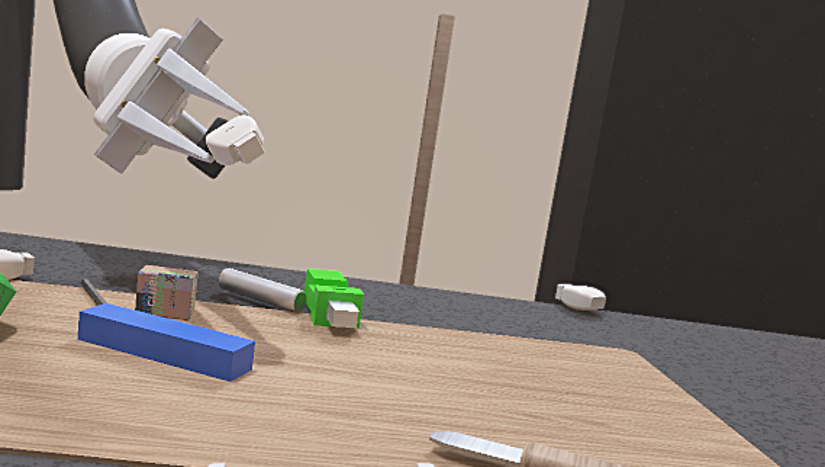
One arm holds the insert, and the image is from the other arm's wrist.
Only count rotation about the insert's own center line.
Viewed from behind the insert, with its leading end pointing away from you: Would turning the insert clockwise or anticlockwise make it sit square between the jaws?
clockwise
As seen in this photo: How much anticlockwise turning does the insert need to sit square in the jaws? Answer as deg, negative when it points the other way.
+22.0
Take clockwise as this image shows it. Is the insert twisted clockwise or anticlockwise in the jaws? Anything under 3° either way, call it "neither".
clockwise
